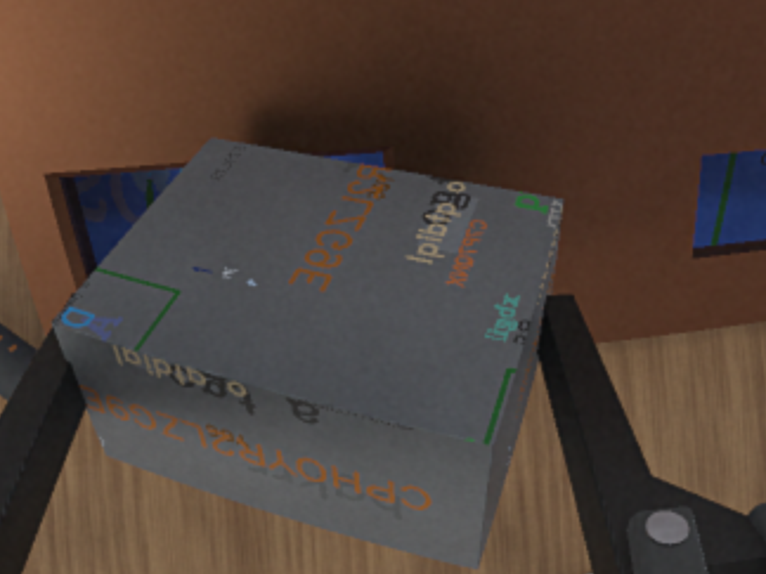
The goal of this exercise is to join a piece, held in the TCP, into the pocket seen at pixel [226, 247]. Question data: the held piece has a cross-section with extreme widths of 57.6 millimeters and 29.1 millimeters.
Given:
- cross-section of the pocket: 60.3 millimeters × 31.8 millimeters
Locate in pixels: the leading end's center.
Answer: (379, 239)
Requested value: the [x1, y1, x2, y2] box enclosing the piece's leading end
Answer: [211, 137, 564, 336]
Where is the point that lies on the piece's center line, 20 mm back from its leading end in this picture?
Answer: (335, 323)
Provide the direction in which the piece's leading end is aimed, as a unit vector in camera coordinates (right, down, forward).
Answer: [0.32, -0.53, 0.78]
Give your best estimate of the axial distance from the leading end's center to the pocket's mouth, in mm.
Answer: 13.8
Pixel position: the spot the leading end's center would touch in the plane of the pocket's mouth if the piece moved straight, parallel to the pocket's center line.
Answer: (379, 199)
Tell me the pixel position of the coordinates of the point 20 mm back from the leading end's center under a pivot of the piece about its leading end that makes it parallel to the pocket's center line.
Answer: (380, 310)
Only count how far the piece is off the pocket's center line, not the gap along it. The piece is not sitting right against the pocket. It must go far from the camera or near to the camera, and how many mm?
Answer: Far from the camera, by 14.8 mm.
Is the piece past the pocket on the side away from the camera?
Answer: No
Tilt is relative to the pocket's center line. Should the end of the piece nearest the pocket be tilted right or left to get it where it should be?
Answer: left
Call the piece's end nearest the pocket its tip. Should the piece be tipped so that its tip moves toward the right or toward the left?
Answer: Its tip should move toward the left.
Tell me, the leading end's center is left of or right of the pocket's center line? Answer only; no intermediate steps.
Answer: Right
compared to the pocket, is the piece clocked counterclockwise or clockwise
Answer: clockwise
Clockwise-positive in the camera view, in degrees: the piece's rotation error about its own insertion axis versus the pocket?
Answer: 5°
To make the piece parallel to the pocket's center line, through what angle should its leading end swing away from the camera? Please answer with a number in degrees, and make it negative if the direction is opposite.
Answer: +13
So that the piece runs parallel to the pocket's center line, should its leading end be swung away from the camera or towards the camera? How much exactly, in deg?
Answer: 13° away
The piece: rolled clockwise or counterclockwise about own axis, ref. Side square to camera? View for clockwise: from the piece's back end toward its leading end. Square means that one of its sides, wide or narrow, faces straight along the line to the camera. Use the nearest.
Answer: Counterclockwise
